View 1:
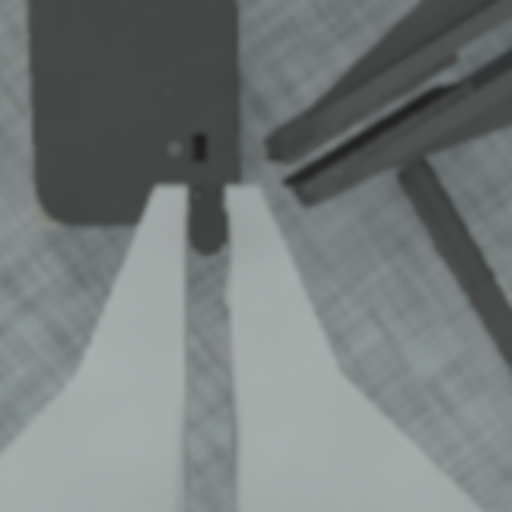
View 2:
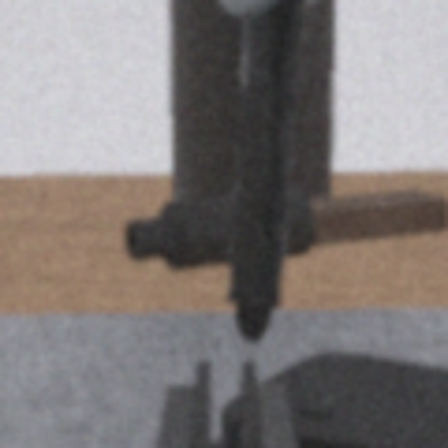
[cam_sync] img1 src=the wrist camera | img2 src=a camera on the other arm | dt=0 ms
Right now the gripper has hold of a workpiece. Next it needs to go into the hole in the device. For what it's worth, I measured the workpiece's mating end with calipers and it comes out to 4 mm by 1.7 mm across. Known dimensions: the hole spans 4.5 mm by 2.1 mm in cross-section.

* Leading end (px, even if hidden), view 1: [207, 205]
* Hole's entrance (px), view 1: [199, 148]
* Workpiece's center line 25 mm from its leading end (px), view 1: [207, 212]
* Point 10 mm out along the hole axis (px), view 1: [204, 149]
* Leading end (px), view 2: [251, 341]
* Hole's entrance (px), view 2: [314, 414]
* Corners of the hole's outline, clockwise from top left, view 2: [293, 414], [301, 409], [335, 415], [327, 420]
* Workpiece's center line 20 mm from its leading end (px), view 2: [263, 170]
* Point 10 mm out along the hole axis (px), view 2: [316, 332]
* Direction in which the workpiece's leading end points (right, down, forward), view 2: [-0.07, 0.95, 0.30]
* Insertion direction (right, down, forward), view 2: [0.00, 0.93, 0.36]
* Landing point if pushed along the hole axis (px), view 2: [250, 403]
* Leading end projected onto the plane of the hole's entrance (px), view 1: [203, 202]
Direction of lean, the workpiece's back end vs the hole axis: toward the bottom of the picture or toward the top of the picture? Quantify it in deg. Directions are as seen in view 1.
1° up
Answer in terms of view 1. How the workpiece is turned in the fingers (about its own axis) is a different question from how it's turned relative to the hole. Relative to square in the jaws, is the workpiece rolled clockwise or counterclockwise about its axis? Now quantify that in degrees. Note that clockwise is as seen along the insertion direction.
Can't tell exactly from this view: somewhere between 23° clockwise and 6° counterclockwise. I'd look again from closer, or from another side.
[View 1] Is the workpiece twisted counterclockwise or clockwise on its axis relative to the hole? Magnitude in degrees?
Can't tell exactly from this view: somewhere between 22° clockwise and 7° counterclockwise. I'd look again from closer, or from another side.
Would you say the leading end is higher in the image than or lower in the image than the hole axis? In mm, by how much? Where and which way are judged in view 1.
8.4 mm lower
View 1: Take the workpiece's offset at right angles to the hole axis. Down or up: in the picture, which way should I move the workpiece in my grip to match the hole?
up
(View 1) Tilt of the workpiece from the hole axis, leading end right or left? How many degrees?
4° right
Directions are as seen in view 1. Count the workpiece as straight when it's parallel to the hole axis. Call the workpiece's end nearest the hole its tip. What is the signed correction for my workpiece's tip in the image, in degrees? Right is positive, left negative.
-4°
